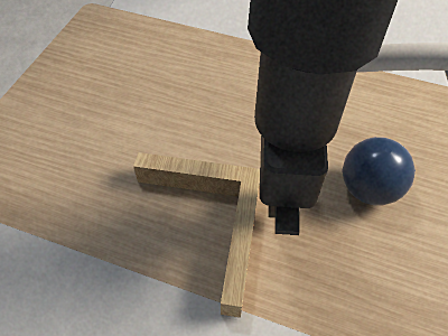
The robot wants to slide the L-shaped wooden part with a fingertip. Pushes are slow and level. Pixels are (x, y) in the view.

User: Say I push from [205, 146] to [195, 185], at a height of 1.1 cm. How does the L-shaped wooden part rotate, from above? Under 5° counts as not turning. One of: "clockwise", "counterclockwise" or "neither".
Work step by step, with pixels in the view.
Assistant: In the view, it goes mostly down.
The center of mass is at [217, 208].
The push's line passes left of the center of mass.
Pushing down, left of the center of mass, turns it counterclockwise.
Answer: counterclockwise
